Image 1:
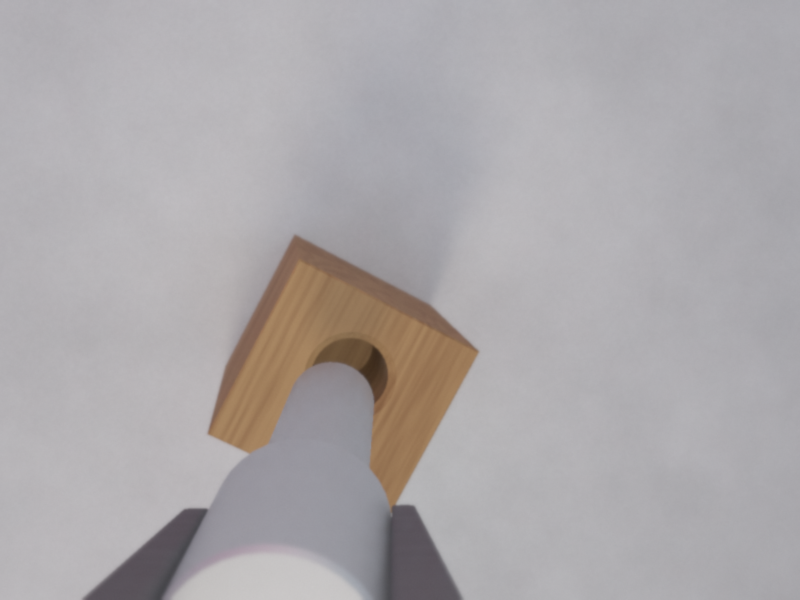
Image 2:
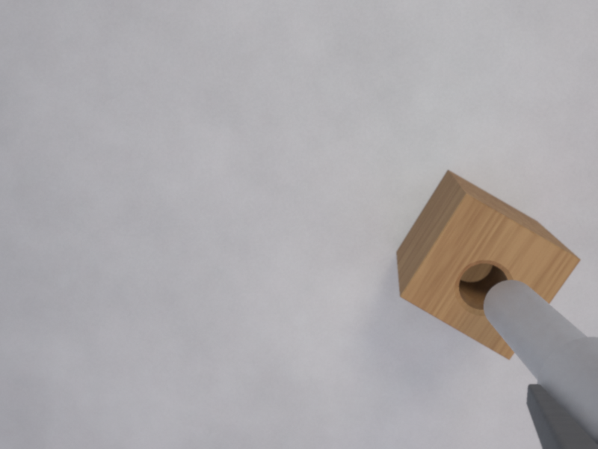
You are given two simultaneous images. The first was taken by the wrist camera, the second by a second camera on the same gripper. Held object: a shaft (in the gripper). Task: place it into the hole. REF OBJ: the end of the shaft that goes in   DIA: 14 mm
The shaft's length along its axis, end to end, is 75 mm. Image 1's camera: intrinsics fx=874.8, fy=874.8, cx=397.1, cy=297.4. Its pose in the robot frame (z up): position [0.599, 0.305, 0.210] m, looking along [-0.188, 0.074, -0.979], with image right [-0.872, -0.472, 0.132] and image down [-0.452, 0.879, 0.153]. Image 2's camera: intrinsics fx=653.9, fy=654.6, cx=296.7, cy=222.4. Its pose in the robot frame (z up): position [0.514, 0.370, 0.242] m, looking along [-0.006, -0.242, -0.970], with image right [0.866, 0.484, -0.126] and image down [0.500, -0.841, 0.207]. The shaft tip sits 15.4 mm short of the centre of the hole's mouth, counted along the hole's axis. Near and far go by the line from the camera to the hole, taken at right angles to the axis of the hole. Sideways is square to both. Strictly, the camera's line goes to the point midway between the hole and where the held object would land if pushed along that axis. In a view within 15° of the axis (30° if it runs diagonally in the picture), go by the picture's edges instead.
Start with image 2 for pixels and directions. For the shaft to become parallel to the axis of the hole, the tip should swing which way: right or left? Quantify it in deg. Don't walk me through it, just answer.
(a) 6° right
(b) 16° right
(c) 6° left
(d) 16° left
a

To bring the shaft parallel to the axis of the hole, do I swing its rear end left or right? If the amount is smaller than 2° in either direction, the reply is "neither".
Left
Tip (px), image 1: [331, 403]
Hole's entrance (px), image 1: [350, 377]
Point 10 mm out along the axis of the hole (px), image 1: [355, 391]
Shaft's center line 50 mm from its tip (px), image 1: [300, 532]
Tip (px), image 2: [509, 305]
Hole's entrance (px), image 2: [484, 288]
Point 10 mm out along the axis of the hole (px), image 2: [489, 299]
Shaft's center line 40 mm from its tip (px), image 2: [571, 367]
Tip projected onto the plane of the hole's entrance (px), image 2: [499, 287]
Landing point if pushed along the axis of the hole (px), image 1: [326, 380]
